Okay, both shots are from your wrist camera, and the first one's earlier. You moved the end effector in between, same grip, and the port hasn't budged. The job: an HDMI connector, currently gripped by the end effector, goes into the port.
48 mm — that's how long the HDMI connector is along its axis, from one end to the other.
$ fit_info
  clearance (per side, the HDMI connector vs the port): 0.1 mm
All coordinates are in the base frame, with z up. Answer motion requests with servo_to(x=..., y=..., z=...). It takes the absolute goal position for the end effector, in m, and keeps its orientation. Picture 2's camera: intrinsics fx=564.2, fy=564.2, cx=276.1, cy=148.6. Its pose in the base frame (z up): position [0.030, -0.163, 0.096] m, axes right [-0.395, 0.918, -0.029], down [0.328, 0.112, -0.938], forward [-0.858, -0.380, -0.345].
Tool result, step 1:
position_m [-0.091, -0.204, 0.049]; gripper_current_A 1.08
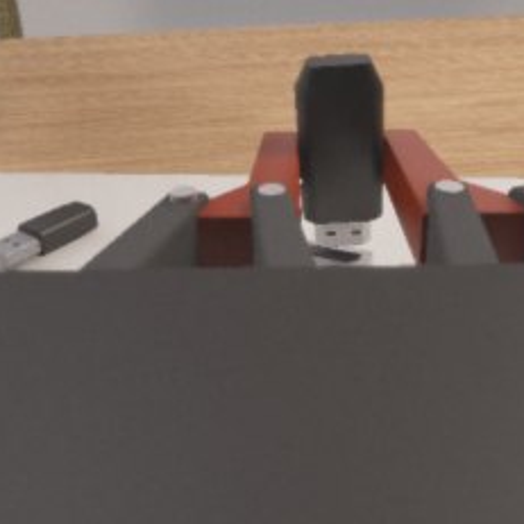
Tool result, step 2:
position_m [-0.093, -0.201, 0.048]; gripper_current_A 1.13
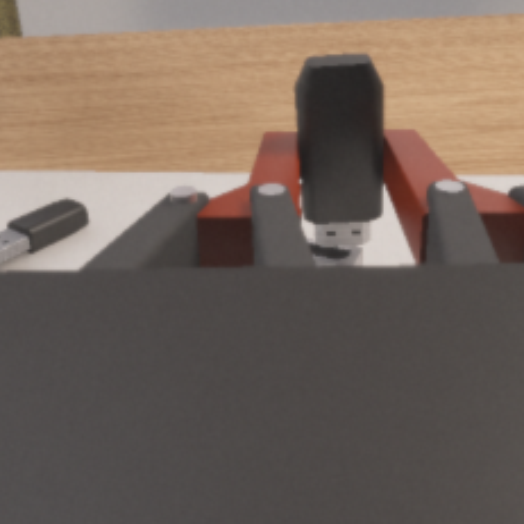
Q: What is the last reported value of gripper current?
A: 1.13 A
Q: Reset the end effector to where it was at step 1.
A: servo_to(x=-0.091, y=-0.204, z=0.049)
